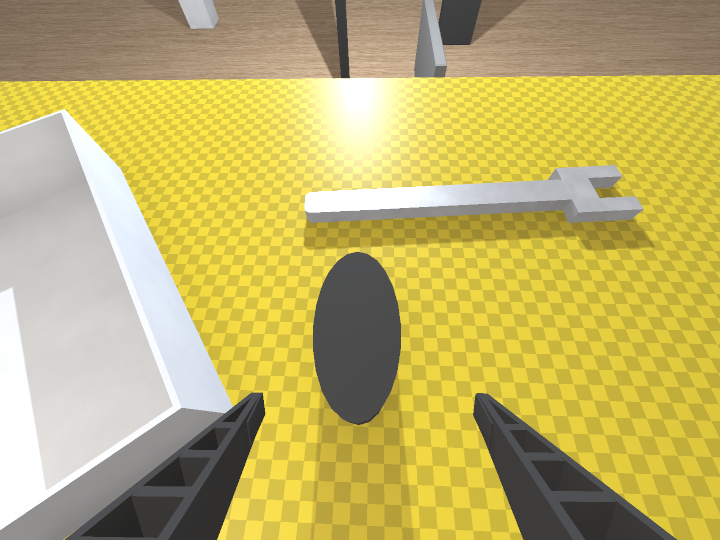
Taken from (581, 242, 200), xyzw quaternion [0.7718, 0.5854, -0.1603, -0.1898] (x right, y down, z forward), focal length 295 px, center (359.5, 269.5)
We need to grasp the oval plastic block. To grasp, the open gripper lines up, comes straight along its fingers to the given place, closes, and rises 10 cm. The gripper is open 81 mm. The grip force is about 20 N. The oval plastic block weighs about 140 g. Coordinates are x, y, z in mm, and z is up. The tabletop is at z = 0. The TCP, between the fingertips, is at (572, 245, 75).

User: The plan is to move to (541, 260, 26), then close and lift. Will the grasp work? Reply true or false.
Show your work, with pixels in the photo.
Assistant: Open fingertips: (310, 347) and (448, 347)
Their height above the table: 26 mm
Way in: clear.
The fingers overlap it by 29 mm from their tips.
Width at the pads: 47 mm
Once gripped, the pads press on it head-on.
Weight: about 140 g
Center of mass: (358, 336)
The pads can hold that.
Answer: true
